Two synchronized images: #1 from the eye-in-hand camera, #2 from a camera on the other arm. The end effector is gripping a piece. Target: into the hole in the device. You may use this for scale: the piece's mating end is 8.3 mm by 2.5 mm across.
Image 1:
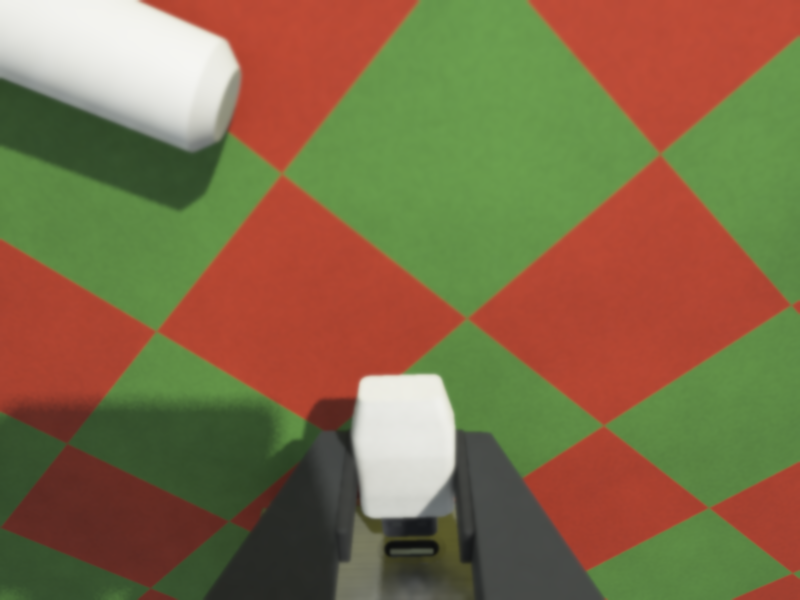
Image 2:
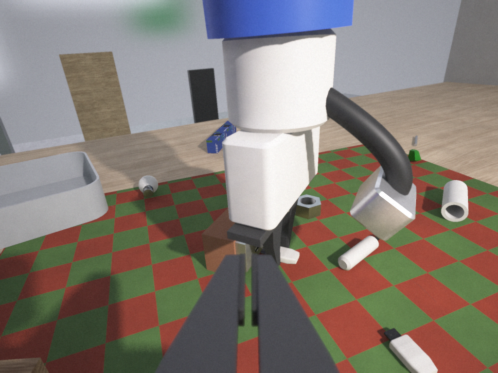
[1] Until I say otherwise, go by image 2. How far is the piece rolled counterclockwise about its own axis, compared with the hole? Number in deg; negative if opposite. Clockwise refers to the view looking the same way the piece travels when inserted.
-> 0
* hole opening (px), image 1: x=411, y=548
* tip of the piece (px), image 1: x=410, y=530
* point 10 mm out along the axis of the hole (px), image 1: x=408, y=508
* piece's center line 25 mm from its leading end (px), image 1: x=402, y=409
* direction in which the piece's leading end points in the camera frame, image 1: [0.05, 0.83, 0.55]
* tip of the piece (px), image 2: x=262, y=249
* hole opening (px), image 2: x=257, y=248
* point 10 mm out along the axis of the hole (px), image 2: x=268, y=251
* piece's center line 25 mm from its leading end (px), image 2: x=292, y=257
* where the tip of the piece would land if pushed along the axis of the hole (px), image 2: x=257, y=248
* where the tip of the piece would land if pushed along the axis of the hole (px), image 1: x=411, y=548

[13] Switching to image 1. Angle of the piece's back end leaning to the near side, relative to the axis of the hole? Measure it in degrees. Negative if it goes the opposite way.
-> 0
